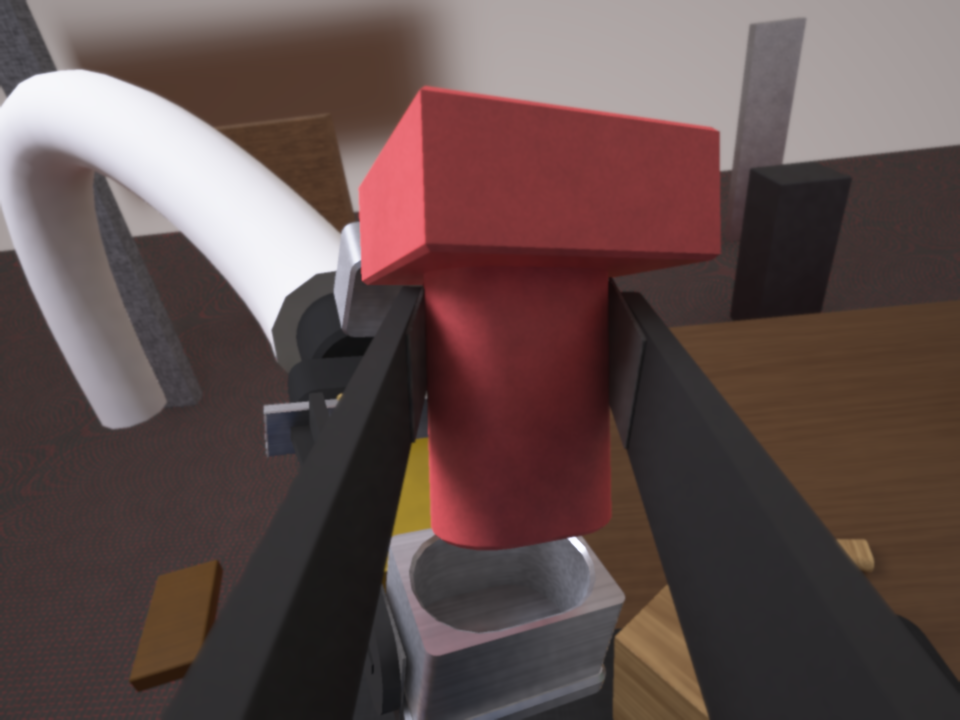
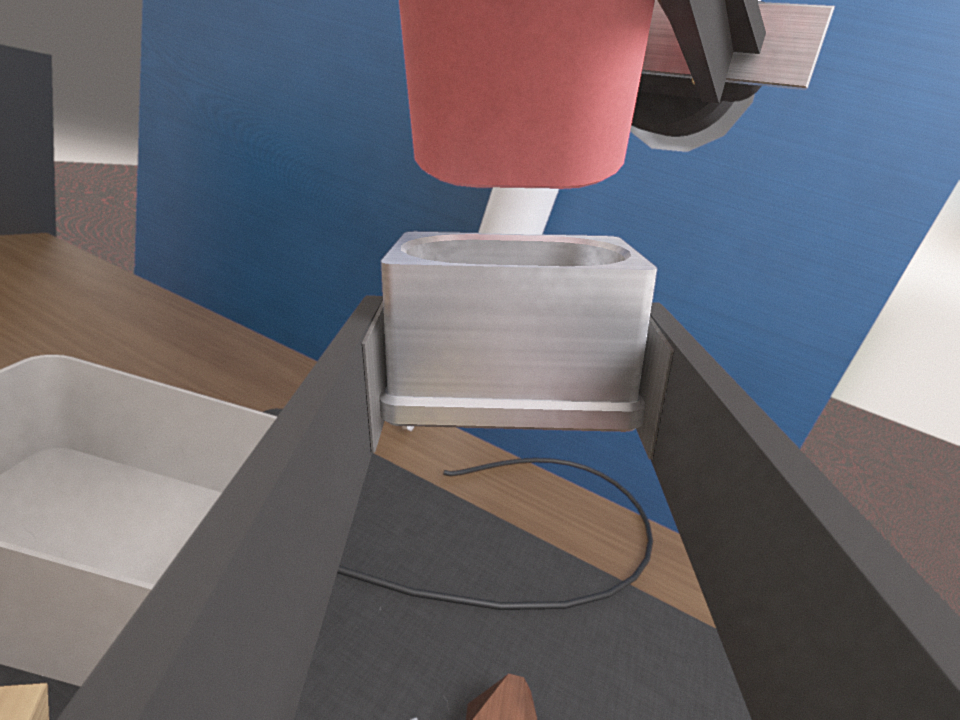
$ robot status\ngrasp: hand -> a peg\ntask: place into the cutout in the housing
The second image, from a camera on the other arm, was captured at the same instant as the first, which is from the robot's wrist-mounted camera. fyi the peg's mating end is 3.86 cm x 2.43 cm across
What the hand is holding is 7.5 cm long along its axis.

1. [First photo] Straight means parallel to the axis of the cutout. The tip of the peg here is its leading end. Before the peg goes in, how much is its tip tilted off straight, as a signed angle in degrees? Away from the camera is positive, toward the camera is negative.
-21.8°
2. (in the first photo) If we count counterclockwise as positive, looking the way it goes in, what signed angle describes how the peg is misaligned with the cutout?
-2.0°
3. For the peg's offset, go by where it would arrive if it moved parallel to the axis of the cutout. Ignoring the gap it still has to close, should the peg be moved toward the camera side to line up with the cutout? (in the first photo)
No
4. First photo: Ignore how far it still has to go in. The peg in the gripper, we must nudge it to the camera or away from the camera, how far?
Away from the camera, 2.9 mm.
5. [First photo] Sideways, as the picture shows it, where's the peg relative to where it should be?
Too far right
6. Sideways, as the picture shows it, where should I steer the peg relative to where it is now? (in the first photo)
Further left
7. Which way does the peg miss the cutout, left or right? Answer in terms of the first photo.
right
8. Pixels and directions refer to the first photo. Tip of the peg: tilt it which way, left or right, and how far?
12.6° to the left
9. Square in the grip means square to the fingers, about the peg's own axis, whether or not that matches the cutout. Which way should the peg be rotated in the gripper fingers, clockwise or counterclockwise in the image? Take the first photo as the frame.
Clockwise
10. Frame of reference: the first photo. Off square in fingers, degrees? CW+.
-22.5°
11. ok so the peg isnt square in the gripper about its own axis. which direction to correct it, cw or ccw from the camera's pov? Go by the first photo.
cw
